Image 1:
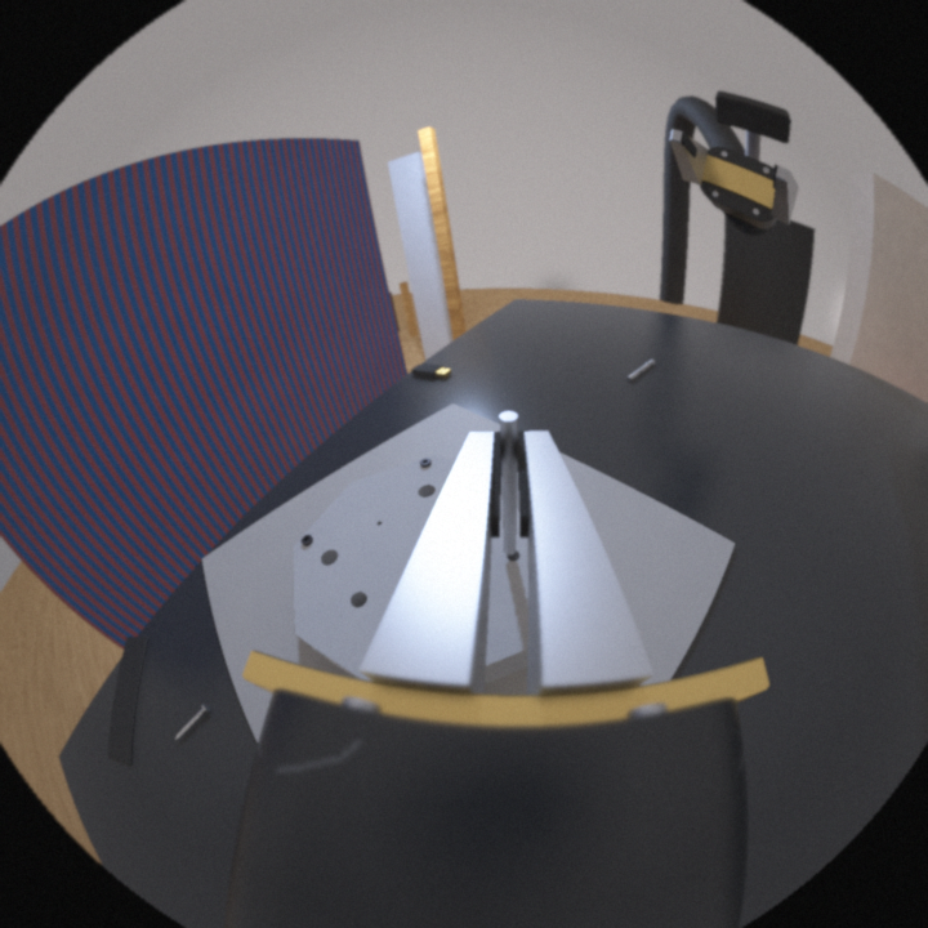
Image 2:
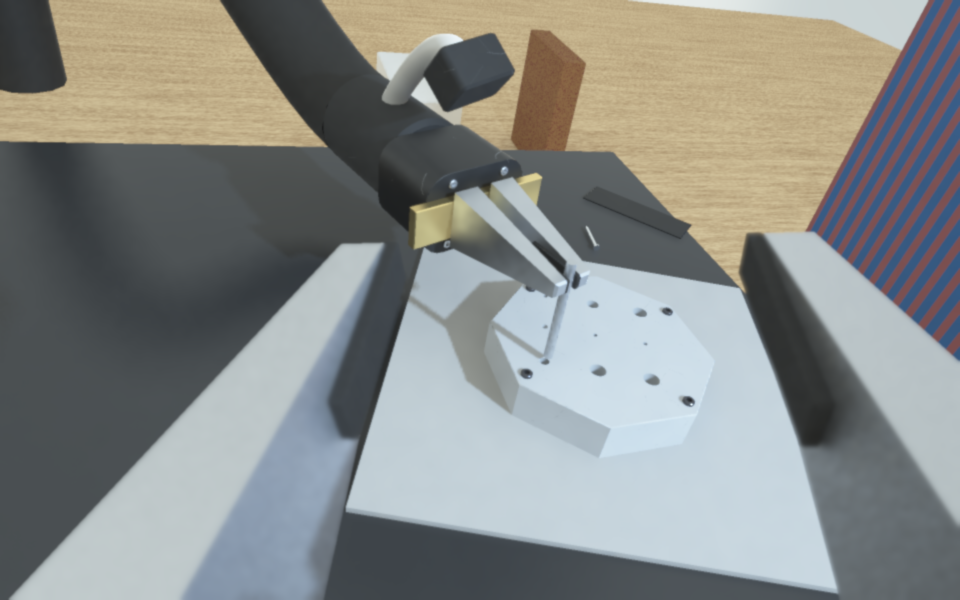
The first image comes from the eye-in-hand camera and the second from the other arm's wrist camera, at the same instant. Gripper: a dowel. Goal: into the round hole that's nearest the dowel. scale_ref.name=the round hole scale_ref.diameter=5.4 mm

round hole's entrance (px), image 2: (544, 361)
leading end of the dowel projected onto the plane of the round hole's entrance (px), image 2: (546, 360)
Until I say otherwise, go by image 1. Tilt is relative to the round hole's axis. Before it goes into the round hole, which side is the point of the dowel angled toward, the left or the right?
It's angled toward the left.
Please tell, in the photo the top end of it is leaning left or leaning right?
right
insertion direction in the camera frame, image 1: [0.13, 0.77, 0.63]
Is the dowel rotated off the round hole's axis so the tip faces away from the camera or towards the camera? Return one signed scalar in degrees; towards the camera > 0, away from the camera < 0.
0
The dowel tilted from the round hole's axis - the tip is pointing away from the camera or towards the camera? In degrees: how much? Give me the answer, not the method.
0°
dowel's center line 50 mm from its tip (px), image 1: (509, 449)
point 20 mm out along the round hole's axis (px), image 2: (552, 332)
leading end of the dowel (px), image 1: (509, 549)
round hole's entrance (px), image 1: (513, 555)
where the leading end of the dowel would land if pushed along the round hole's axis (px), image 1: (509, 554)
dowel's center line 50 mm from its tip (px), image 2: (567, 281)
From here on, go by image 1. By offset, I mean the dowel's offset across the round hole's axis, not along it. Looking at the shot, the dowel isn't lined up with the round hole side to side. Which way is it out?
Left
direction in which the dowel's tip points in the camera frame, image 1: [0.10, 0.77, 0.63]
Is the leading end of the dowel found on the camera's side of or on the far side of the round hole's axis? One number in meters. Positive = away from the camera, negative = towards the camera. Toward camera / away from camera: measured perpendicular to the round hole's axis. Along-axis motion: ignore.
+0.0005
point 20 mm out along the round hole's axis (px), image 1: (511, 524)
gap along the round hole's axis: 0.0036 m
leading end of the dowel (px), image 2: (548, 355)
